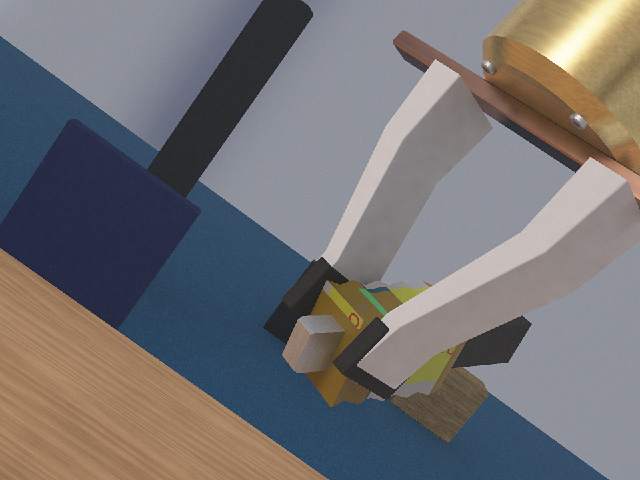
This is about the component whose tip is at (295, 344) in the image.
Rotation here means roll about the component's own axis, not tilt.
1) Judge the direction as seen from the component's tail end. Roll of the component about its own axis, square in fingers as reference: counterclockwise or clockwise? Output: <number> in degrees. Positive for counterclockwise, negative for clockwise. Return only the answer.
0
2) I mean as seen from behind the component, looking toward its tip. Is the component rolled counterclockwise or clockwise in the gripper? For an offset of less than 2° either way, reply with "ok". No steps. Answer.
ok
